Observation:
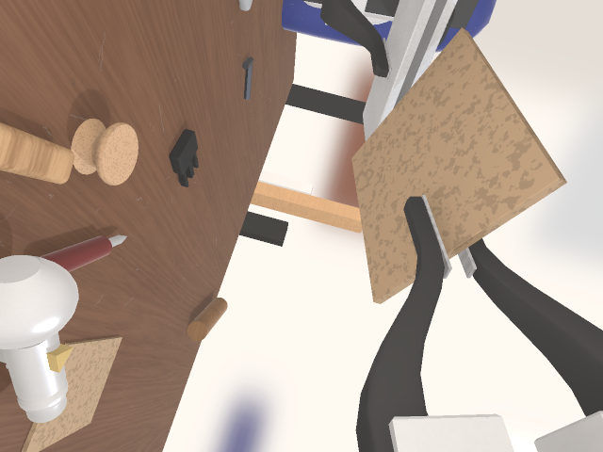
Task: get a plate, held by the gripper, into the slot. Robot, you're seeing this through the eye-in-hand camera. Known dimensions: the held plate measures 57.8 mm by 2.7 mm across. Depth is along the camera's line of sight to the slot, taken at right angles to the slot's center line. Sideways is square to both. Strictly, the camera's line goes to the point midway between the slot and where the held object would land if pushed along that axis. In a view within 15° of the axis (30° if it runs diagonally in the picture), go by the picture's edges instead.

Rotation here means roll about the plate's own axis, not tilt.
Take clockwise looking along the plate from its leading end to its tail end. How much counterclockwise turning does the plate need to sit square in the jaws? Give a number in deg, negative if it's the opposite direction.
-27

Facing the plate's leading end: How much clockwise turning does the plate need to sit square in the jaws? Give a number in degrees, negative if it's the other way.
+27

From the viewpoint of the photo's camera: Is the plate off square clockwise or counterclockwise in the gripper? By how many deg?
clockwise, 27°
